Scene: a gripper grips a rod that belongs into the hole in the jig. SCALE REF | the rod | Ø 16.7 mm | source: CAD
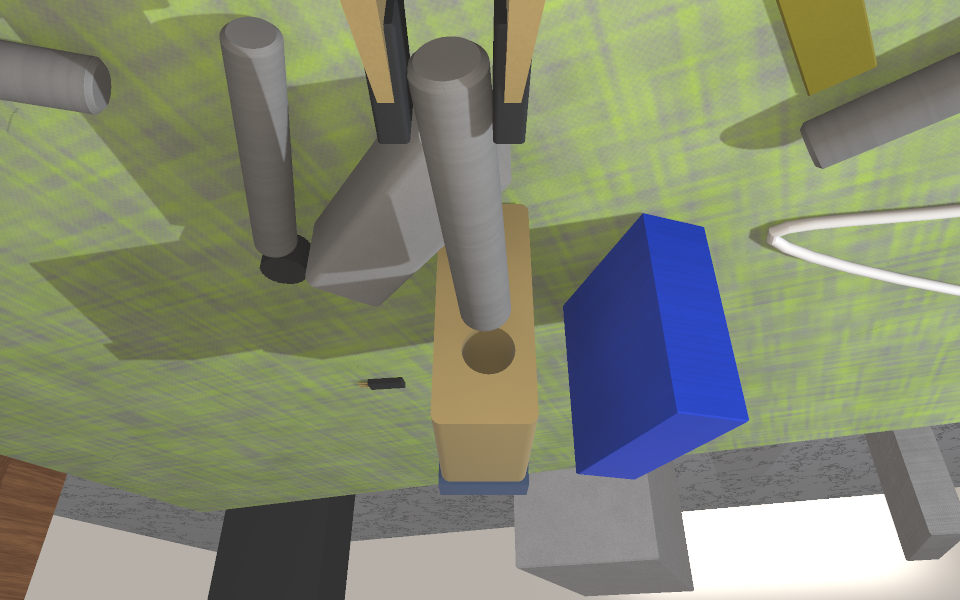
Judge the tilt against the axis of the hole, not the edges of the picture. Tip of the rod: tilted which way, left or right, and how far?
5° to the right
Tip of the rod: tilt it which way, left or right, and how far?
5° to the left
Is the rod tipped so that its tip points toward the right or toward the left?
Its tip points toward the right.
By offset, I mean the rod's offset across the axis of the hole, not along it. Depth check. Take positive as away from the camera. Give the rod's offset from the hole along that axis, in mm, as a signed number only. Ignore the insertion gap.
+8.4
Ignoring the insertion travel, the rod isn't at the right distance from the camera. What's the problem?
It's too far from the camera.
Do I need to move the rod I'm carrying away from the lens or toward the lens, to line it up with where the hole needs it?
I need to move it toward the lens.
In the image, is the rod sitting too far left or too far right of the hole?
Left
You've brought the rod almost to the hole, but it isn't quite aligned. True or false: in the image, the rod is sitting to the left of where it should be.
True
